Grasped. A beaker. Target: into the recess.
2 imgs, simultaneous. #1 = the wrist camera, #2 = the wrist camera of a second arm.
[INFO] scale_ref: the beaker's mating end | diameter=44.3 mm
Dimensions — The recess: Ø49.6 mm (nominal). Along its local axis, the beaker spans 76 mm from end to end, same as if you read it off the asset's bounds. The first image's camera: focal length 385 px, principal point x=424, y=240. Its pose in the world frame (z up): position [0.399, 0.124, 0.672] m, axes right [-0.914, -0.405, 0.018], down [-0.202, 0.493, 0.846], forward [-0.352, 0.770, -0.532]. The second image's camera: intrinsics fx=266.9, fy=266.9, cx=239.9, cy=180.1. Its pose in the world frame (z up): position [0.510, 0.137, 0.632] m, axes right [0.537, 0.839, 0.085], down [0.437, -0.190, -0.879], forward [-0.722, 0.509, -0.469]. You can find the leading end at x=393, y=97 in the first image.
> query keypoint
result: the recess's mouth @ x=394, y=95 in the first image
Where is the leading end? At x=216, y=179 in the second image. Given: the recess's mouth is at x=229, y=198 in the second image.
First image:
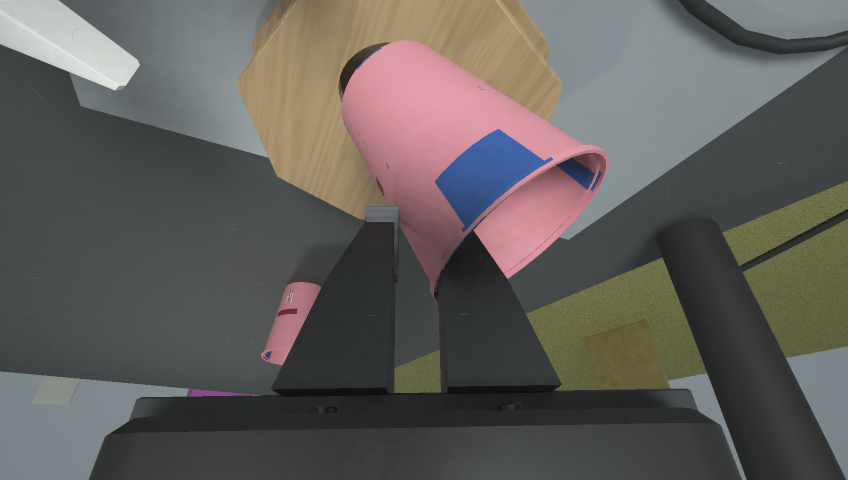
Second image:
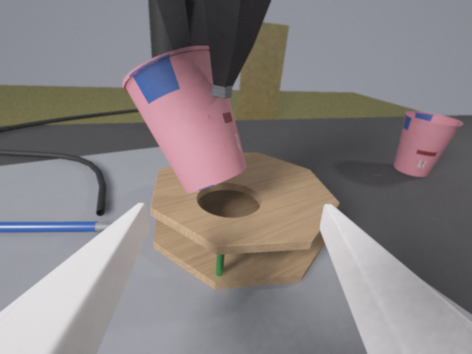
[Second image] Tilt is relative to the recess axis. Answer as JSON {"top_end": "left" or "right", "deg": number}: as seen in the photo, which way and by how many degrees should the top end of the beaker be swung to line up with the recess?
{"top_end": "right", "deg": 25.3}
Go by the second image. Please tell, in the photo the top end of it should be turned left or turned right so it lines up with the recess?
right
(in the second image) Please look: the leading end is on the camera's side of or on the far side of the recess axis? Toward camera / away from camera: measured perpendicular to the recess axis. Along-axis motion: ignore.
Camera's side
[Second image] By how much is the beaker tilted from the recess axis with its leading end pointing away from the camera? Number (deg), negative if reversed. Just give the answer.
-20.8
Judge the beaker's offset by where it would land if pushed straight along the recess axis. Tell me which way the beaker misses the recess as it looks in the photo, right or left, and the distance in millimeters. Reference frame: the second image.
Left, 9.9 millimeters
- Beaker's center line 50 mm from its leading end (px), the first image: x=471, y=181
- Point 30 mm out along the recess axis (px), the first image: x=392, y=142
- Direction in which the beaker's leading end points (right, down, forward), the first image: [-0.55, -0.72, 0.43]
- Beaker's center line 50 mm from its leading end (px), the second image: x=188, y=110
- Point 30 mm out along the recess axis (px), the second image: x=232, y=162
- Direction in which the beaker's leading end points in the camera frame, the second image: [0.36, 0.92, 0.14]
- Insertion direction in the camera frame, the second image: [-0.08, 0.88, 0.47]
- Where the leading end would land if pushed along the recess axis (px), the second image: x=215, y=206
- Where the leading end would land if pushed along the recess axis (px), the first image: x=394, y=63
